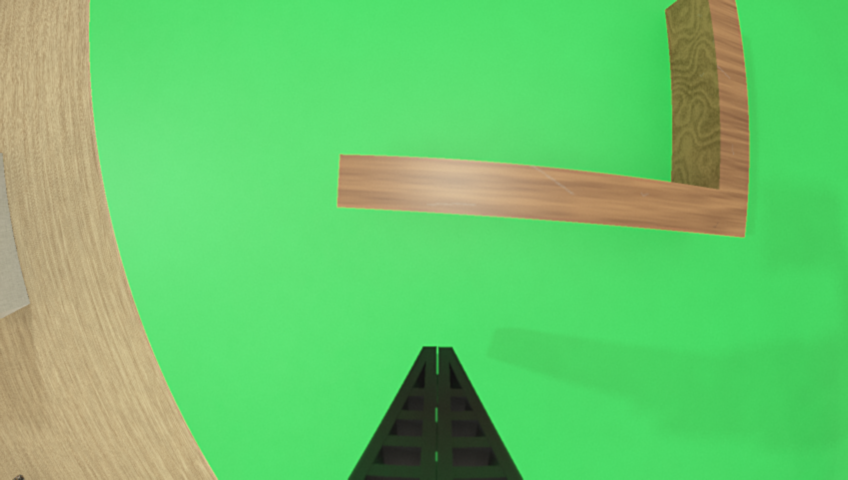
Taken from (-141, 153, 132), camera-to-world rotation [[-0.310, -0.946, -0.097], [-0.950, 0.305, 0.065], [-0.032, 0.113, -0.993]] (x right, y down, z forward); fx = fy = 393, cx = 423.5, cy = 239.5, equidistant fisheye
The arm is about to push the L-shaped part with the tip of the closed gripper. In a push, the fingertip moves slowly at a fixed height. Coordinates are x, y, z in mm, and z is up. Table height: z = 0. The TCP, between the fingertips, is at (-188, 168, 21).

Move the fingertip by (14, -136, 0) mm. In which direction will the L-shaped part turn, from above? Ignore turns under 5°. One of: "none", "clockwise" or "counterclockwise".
counterclockwise
